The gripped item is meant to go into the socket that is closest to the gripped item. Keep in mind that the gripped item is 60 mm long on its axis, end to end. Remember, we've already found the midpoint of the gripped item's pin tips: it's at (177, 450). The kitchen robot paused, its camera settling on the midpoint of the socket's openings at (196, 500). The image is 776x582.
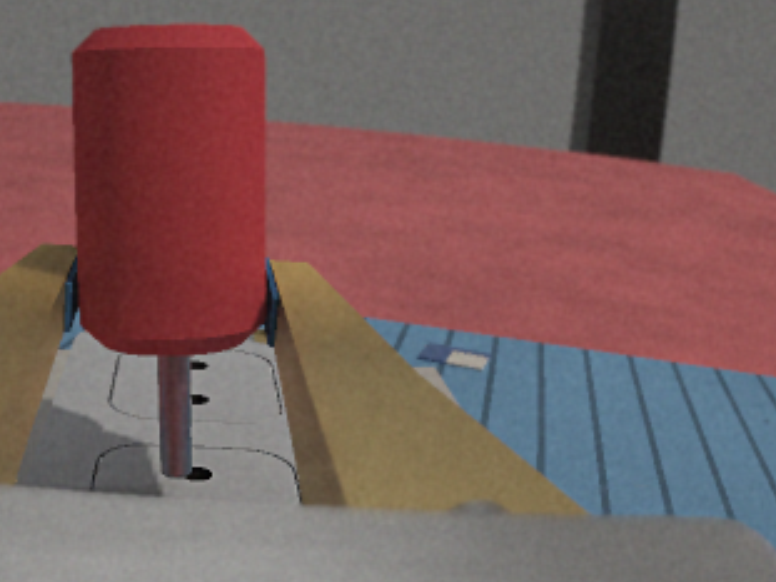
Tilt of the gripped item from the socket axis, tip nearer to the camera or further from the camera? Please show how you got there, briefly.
If it were straight, the gripped item would be seen about 65° from end-on
It's seen about 70° from end-on
Its top leans 70 - 65 = 5° further from the camera, so its tip points nearer to the camera
=> Nearer
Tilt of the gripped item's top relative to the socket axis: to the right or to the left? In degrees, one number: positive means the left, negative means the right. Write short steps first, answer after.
Tip at (177, 450)
50 mm back along its center line: (170, 106)
If it were straight, that would be at (196, 108)
The difference has a component of 27.2 px to the left
At about 7.32 px/mm, that's 27.2 / 7.32 = 3.7 mm
Its top leans asin(3.7 / 50) = 4° that way, so its tip points to the right
=> 4
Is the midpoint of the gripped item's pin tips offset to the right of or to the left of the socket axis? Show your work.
Tip at (177, 450), socket at (196, 500)
Gap along the axis ≈ 8.6 mm
Pushed straight in, it lands at (174, 501)
Its miss has a component of 21.3 px to the left
Scale that way ≈ 6.61 px/mm
Offset = 21.3 / 6.61 = 3.2 mm
=> Left
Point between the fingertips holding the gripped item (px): (173, 272)
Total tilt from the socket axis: 6 deg
